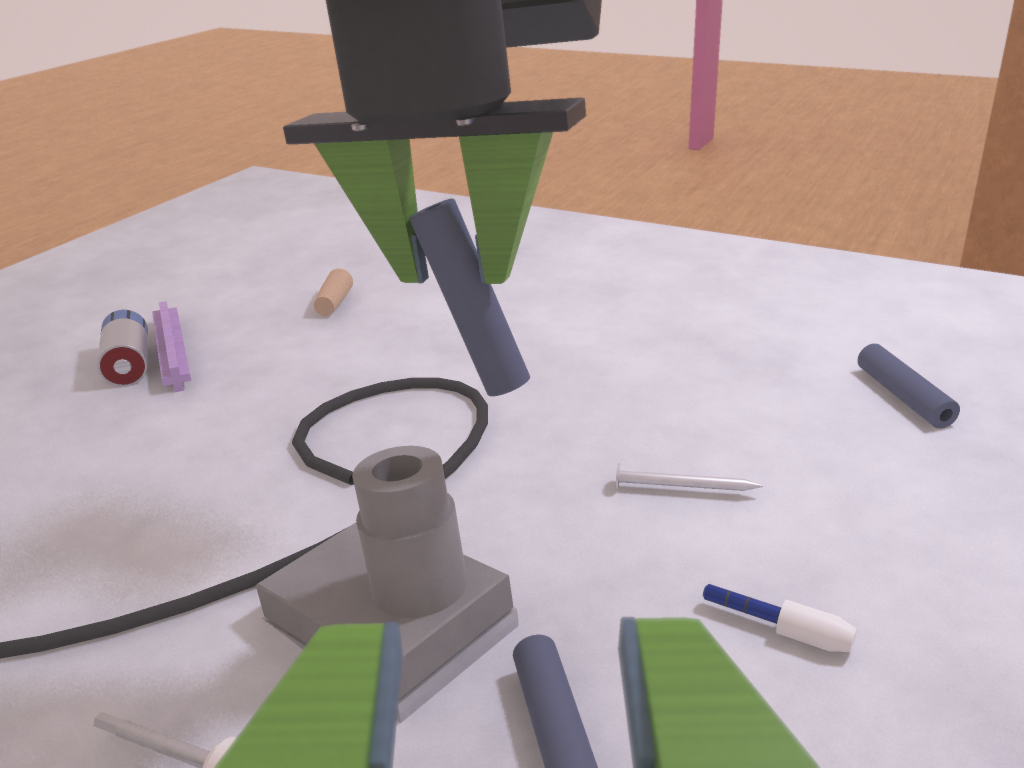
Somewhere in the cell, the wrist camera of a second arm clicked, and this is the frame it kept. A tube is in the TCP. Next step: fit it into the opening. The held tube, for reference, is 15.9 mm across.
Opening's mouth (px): [397, 467]
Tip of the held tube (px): [508, 385]
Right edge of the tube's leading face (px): [530, 375]
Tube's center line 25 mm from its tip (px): [480, 319]
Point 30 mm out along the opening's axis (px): [382, 390]
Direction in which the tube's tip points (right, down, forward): [0.38, 0.88, 0.29]
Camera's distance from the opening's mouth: 34.1 cm
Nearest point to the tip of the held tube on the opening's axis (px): [385, 406]
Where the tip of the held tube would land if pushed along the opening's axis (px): [516, 446]

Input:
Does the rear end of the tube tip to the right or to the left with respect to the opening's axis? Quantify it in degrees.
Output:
15° left

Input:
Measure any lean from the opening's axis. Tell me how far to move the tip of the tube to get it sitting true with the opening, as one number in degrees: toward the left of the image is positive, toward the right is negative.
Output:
15°

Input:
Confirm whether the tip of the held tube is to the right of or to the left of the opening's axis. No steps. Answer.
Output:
Right

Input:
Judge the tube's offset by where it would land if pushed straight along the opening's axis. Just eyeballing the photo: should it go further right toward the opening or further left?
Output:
It should go further left.

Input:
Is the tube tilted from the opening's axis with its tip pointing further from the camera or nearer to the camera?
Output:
Nearer

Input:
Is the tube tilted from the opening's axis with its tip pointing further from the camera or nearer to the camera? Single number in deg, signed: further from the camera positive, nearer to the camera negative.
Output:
-9
